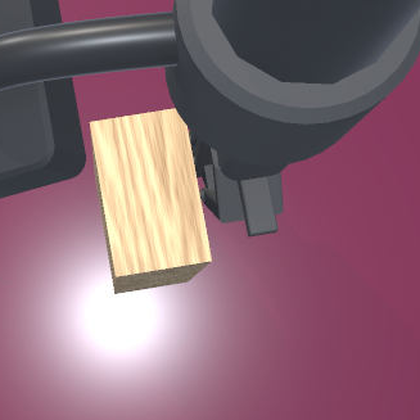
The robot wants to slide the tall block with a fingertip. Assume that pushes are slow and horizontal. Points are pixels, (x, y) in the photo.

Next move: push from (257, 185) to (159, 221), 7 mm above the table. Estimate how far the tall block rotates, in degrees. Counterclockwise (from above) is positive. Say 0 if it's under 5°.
0
